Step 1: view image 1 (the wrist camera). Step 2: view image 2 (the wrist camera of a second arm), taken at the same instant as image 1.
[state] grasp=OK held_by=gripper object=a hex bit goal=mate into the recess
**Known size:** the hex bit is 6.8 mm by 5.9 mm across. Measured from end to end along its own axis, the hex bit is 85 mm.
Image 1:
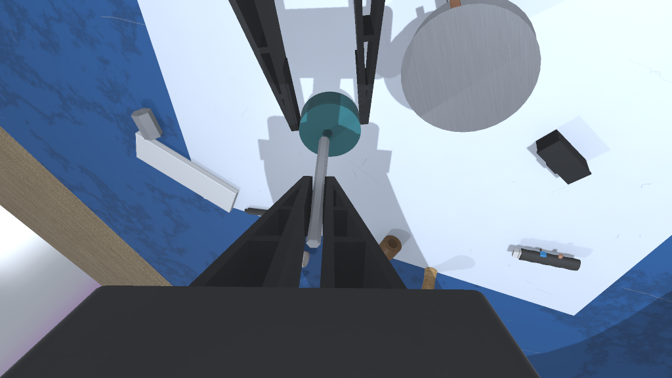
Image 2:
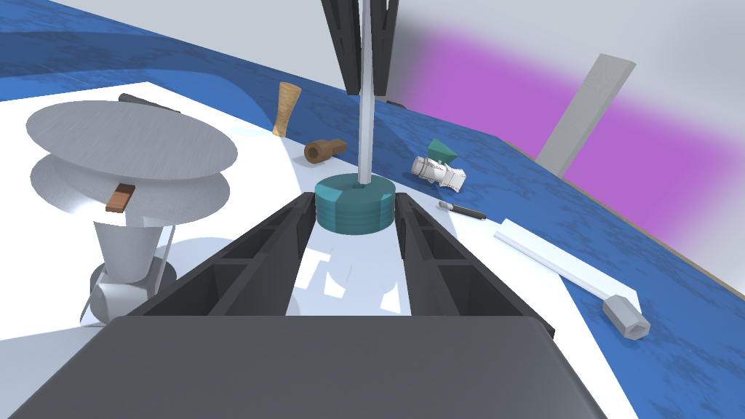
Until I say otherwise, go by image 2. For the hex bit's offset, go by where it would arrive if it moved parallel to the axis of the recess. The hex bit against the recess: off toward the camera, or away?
away
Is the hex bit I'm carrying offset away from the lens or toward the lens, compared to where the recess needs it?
It's offset away from the lens.
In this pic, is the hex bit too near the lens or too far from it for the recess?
Too far
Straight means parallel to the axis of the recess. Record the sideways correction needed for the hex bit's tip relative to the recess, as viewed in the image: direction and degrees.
Right, 2°
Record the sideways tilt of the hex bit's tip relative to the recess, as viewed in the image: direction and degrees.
Left, 2°
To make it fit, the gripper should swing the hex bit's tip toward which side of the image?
Right
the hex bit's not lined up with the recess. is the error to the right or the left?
to the right
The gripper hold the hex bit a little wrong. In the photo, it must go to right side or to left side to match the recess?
Left side
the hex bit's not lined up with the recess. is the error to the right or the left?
to the right
